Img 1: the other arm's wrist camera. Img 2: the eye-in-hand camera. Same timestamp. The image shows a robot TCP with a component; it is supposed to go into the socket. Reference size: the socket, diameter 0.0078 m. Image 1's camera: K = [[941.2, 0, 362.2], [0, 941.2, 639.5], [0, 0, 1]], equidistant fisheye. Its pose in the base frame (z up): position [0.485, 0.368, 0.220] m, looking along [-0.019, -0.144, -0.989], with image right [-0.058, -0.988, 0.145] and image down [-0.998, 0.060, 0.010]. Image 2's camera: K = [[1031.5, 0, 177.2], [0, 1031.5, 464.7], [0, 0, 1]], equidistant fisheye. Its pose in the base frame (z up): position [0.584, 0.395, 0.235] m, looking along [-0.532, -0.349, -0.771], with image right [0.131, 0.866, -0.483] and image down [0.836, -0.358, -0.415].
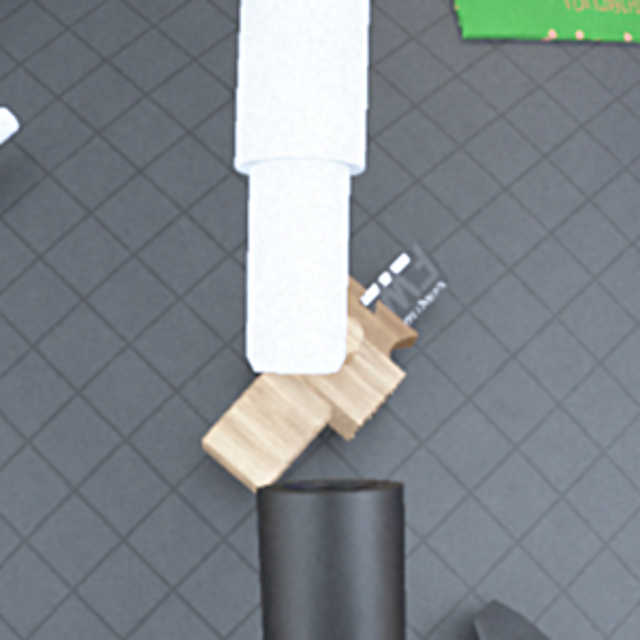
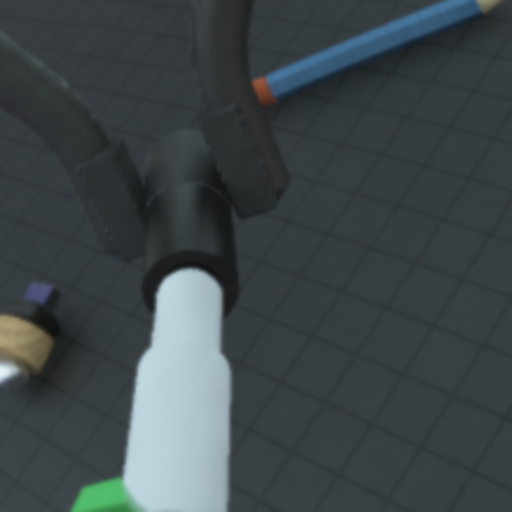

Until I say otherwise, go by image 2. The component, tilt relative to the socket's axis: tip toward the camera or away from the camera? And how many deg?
Away, 2°
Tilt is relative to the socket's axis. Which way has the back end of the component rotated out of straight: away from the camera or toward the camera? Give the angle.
Toward the camera, 2°
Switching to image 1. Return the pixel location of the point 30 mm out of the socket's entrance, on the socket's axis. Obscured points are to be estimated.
[322, 133]
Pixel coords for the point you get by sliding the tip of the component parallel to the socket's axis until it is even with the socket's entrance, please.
[299, 494]
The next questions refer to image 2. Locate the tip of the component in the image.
[190, 291]
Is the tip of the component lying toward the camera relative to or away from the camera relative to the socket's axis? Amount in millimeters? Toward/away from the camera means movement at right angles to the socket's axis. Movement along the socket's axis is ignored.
Toward, 6.6 mm
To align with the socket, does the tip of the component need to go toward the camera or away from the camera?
Away
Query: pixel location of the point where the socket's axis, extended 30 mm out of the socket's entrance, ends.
[196, 457]
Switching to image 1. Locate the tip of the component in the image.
[295, 370]
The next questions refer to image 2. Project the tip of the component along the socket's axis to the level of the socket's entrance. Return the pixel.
[189, 247]
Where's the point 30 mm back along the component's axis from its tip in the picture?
[176, 469]
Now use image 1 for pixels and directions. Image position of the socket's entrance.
[330, 485]
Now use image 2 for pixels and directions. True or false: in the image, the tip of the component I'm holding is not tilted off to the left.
True
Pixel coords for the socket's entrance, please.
[190, 290]
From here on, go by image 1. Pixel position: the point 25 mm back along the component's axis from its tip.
[303, 53]
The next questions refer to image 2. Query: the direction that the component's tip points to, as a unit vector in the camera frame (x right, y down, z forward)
[0.05, -0.68, 0.73]
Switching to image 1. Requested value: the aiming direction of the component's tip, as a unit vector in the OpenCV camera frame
[-0.02, 0.95, 0.31]
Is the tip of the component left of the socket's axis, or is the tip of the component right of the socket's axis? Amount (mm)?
Left, 2.5 mm
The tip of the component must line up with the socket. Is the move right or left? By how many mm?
Right, 2.5 mm
